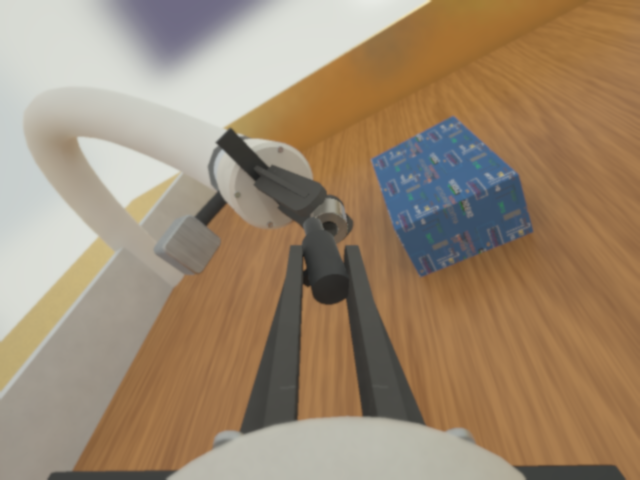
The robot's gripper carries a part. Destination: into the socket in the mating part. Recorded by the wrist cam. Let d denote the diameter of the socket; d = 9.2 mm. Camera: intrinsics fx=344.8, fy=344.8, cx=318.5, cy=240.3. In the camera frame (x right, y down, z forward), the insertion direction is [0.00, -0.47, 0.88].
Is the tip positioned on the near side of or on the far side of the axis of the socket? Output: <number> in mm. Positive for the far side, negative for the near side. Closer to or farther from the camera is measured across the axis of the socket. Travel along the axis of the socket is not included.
-3.4
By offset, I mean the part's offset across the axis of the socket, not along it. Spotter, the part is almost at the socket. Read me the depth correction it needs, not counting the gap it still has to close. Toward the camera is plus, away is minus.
-3.4 mm
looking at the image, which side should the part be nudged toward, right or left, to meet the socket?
right
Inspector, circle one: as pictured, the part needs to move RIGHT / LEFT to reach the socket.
Right
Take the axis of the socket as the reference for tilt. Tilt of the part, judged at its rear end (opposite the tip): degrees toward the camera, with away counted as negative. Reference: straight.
-5.3°
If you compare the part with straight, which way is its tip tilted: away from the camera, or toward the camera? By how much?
Toward the camera, 5.3 degrees
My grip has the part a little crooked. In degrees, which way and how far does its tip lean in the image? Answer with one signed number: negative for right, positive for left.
9.6°
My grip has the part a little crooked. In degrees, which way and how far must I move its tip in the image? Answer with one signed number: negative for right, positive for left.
-9.6°
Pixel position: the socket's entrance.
(328, 229)
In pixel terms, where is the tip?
(312, 224)
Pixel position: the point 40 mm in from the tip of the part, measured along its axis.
(328, 278)
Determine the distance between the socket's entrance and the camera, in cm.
16.5 cm
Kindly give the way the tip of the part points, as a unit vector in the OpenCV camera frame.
[-0.17, -0.54, 0.82]
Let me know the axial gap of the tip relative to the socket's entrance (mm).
1.6 mm
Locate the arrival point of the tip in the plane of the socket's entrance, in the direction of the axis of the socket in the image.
(312, 223)
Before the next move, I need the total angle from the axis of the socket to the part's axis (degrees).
11.0 degrees
